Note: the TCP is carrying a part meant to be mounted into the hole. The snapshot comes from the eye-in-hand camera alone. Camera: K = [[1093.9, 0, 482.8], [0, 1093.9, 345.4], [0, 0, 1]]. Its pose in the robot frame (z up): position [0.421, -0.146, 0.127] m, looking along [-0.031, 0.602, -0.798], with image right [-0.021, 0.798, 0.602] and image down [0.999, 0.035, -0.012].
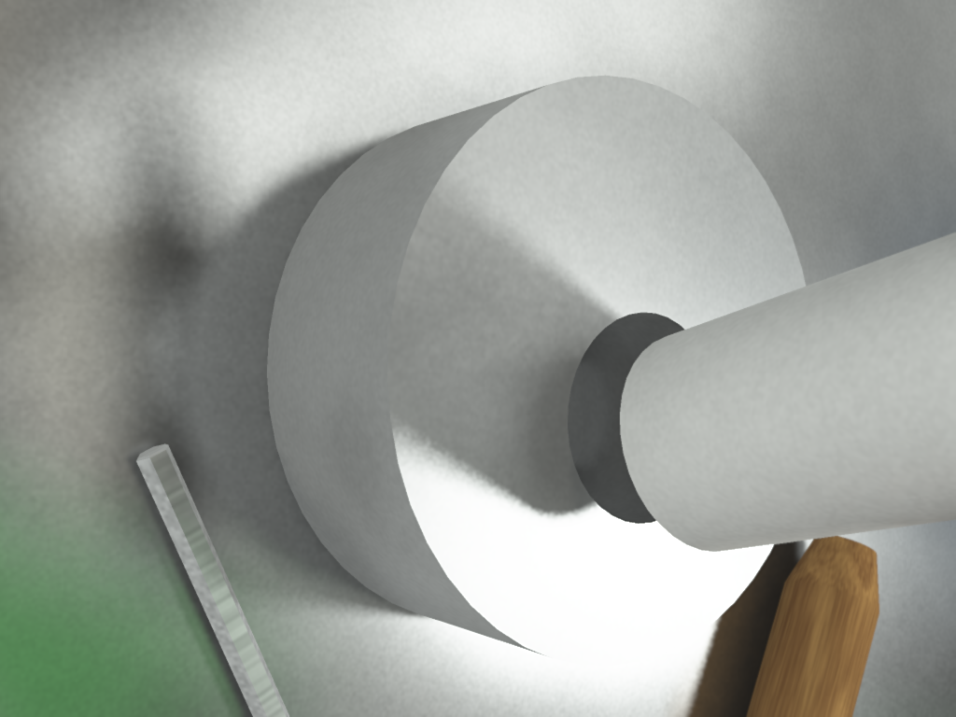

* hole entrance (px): (646, 417)
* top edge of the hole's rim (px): (652, 313)
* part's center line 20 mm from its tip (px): (834, 408)
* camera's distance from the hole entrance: 14.1 cm
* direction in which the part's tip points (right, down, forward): [-0.58, 0.25, 0.78]
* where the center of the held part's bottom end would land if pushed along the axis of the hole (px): (642, 438)
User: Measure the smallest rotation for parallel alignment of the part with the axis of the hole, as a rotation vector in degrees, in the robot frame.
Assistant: [-1, 14, 0]
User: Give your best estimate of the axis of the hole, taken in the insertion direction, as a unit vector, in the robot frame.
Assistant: [0.00, 0.00, -1.00]
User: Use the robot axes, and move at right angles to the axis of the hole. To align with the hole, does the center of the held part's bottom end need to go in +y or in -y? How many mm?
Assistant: 0.8 mm +y
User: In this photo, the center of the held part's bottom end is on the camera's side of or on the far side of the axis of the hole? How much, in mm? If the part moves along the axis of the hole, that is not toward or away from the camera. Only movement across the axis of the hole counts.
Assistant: 0.7 mm to the camera's side
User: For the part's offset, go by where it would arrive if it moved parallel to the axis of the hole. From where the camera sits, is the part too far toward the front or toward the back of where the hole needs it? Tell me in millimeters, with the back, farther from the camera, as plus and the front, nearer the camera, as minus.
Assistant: -0.7 mm
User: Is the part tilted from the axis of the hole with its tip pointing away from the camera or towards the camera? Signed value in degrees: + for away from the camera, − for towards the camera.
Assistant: 2
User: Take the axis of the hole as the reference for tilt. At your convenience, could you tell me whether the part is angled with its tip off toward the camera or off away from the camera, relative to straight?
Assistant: Away
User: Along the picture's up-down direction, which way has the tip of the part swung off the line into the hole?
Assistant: Downward
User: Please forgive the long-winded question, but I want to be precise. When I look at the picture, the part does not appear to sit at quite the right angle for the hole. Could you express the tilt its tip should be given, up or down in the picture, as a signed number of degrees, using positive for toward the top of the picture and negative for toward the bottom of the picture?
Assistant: +14°
